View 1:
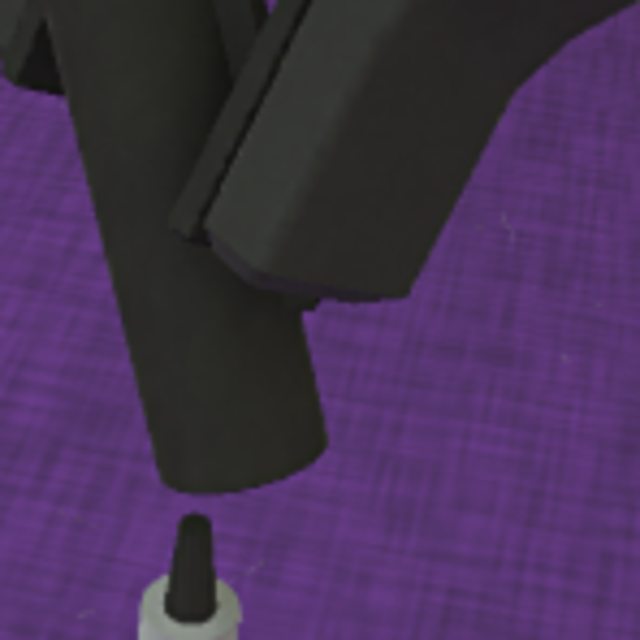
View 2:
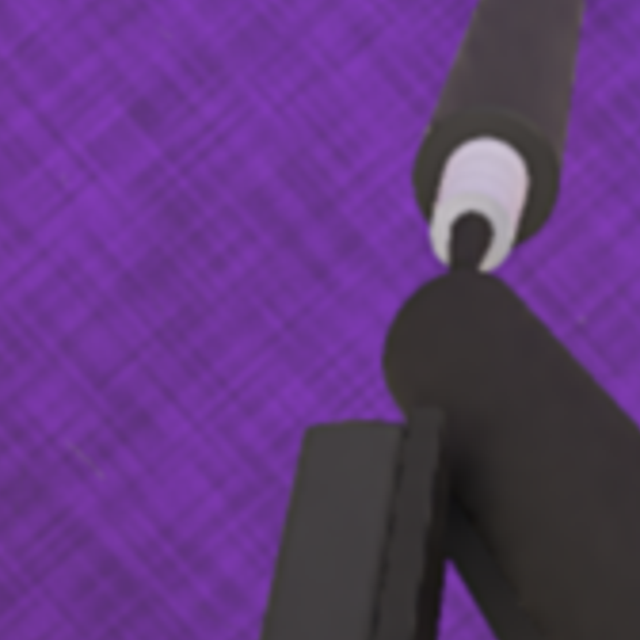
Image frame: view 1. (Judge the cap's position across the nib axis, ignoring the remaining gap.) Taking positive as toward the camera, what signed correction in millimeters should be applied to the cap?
+2.6 mm
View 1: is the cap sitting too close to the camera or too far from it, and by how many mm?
too far from the camera, 2.6 mm
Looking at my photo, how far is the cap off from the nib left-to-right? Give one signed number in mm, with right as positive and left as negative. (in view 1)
+3.4 mm
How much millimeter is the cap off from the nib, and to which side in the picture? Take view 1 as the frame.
3.4 mm to the right
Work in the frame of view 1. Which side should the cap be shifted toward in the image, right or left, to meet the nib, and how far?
Left, 3.4 mm
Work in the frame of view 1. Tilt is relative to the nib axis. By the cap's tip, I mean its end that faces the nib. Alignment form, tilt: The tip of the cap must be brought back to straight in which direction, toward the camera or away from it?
The tip must be brought back 20° away from the camera.
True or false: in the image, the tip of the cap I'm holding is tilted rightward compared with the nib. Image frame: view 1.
True
